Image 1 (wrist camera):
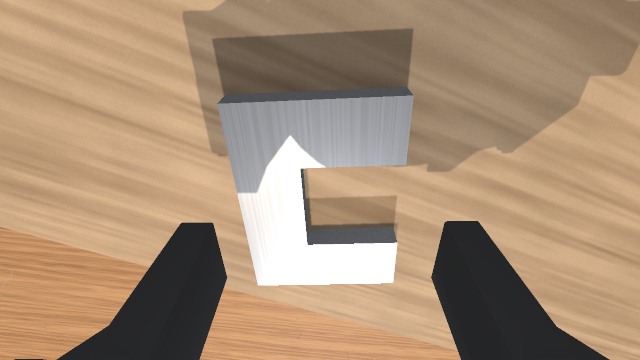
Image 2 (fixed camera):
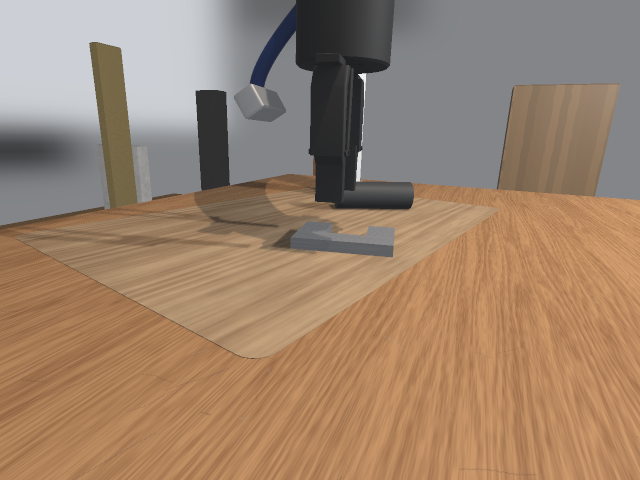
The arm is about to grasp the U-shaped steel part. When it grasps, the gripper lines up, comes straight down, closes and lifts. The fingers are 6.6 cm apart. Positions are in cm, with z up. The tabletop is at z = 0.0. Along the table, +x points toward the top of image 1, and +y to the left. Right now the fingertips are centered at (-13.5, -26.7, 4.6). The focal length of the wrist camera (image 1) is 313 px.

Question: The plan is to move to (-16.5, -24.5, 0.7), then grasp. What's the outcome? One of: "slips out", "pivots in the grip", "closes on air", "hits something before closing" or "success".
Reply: hits something before closing

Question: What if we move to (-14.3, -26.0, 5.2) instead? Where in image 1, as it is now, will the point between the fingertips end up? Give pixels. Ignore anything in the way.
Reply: (301, 284)

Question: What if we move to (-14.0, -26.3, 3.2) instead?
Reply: (315, 234)

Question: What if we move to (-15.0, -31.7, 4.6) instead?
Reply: (478, 288)
